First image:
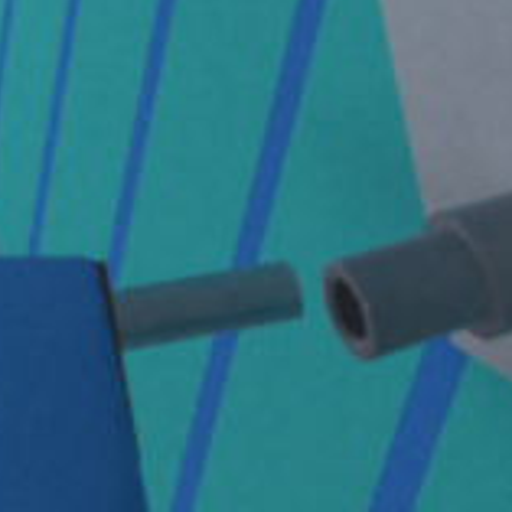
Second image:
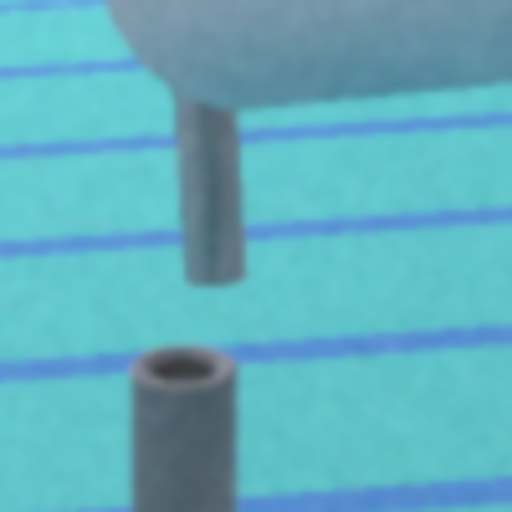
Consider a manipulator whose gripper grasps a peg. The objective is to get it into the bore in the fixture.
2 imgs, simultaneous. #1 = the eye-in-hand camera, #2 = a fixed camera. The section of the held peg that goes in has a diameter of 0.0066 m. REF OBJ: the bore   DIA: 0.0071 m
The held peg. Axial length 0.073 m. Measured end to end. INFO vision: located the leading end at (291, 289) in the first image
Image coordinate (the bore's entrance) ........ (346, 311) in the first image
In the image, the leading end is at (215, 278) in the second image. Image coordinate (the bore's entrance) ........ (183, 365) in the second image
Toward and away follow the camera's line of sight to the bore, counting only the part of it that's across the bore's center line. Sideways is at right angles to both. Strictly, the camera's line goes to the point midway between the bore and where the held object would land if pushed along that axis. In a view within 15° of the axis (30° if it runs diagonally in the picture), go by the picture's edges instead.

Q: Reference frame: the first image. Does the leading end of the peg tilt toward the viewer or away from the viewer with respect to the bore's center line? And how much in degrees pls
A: 5° toward
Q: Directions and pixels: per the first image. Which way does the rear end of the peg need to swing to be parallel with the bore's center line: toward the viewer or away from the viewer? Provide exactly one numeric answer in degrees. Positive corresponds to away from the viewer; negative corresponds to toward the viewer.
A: -5
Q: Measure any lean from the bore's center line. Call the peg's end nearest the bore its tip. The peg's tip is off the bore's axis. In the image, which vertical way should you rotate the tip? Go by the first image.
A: Up
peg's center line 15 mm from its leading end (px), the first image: (193, 306)
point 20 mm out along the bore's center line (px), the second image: (182, 185)
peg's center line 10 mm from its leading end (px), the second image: (210, 185)
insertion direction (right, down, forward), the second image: [0.03, 0.90, 0.44]
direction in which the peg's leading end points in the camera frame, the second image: [0.08, 0.94, 0.34]
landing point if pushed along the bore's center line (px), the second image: (215, 353)
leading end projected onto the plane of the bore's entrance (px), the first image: (340, 274)
